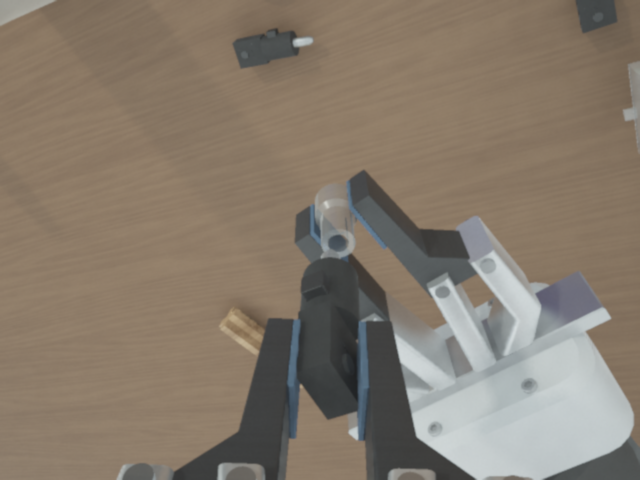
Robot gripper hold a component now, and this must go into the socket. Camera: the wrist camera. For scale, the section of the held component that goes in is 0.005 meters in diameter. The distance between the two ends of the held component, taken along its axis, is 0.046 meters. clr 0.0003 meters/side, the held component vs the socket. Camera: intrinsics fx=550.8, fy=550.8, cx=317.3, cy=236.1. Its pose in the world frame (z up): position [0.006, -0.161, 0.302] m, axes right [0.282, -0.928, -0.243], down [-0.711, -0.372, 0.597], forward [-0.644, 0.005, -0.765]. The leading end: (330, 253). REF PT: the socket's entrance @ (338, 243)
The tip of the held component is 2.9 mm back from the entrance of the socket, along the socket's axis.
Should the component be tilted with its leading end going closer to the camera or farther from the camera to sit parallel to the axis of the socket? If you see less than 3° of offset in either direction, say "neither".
neither
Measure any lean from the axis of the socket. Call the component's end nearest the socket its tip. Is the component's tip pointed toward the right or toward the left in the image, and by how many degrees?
Toward the right, 2°
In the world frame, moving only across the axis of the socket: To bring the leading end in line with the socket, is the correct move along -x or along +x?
+x
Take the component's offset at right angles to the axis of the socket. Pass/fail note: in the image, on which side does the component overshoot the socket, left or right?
Left
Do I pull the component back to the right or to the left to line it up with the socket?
right
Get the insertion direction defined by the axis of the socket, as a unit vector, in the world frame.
[-0.15, 0.22, -0.96]
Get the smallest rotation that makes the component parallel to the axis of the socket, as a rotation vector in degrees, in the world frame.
[2, 1, 0]
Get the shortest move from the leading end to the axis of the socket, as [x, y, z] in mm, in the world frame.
[1.6, -1.6, -0.6]
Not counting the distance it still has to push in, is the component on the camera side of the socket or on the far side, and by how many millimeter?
On the far side, 1.0 mm.
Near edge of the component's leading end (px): (330, 248)
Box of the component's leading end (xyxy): [325, 248, 335, 257]
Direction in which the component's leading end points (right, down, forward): [0.03, -0.56, 0.83]
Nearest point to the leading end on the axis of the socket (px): (338, 249)
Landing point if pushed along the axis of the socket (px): (330, 246)
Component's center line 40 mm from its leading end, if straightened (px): (336, 367)
